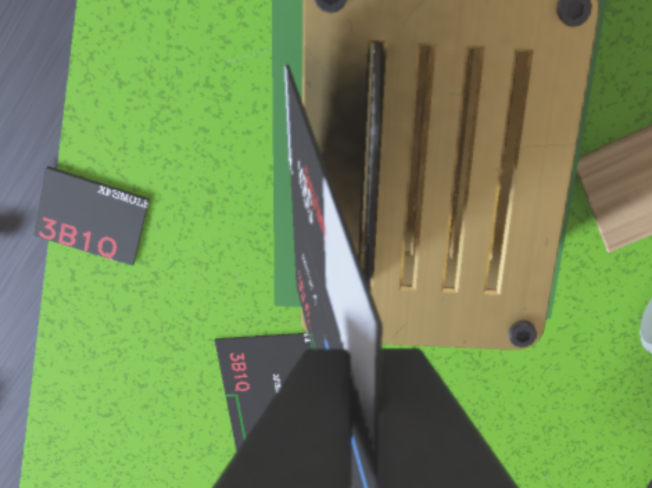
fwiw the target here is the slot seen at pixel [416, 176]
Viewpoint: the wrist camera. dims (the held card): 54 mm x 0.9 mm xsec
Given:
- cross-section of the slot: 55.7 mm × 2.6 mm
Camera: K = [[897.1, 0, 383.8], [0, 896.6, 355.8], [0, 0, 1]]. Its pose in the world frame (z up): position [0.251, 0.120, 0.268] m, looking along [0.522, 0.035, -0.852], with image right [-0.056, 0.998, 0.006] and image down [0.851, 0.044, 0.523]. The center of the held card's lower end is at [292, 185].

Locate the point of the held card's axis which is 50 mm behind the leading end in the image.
[333, 323]
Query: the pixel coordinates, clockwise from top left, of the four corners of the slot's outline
[420, 46], [432, 46], [412, 288], [402, 287]
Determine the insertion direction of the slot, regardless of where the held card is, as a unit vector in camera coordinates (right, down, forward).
[-0.01, -0.52, 0.85]
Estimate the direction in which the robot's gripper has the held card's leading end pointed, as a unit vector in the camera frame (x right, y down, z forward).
[-0.22, -0.63, 0.75]
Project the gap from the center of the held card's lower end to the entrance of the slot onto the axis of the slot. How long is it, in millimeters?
4 mm
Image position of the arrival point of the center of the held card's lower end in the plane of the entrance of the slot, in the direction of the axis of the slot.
[294, 178]
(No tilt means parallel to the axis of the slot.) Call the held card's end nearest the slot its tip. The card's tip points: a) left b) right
a
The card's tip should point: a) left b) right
b
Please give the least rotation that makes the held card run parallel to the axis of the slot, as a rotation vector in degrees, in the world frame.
[13, -8, 0]
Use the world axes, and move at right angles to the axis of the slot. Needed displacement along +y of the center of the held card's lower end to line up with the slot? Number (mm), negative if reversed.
27
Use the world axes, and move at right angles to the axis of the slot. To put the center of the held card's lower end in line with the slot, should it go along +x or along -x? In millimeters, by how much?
-x, 2 mm
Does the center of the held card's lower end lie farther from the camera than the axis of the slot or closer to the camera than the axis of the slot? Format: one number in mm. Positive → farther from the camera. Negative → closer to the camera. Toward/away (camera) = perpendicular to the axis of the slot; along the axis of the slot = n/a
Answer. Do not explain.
2
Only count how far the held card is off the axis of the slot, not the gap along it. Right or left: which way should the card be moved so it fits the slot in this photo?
right
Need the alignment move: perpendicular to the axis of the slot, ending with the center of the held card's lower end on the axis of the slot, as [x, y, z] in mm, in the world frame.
[-2.0, 27.0, 0.0]
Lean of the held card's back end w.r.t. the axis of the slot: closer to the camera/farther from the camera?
Farther
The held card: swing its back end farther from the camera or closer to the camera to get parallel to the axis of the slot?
Closer
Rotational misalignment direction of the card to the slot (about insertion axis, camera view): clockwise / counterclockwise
counterclockwise
